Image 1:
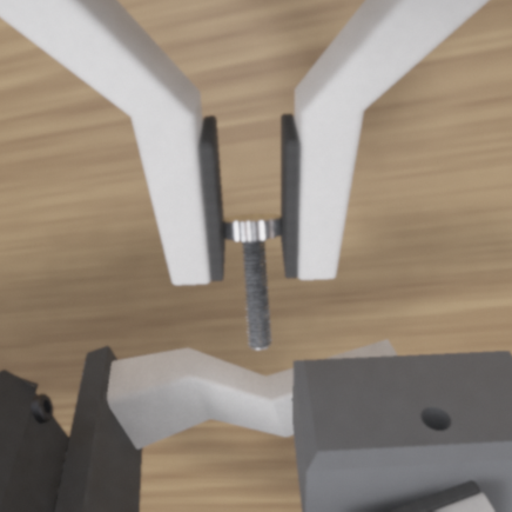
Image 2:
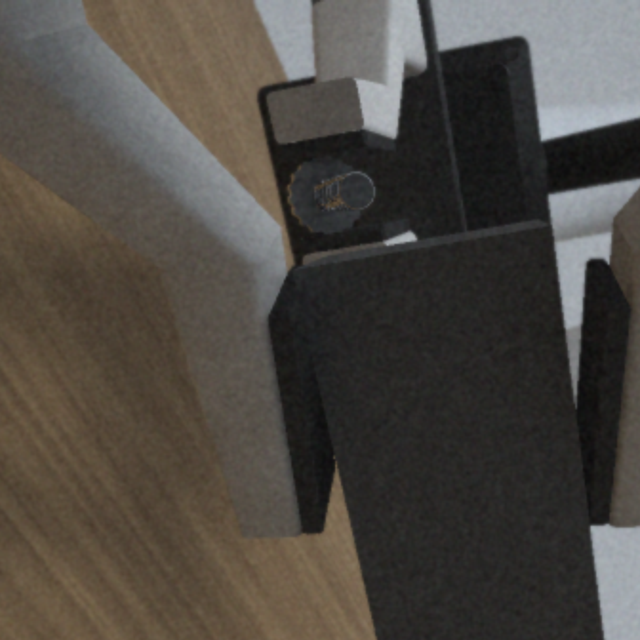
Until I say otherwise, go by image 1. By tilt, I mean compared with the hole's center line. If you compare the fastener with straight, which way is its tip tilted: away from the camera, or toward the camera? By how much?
Toward the camera, 19 degrees
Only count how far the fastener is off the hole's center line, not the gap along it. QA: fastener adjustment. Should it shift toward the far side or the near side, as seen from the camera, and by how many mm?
Near side, 5.5 mm
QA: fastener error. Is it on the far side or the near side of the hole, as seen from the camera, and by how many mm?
Far side, 5.5 mm
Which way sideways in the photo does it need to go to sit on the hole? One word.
right
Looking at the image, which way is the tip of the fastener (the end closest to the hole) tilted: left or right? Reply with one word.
right
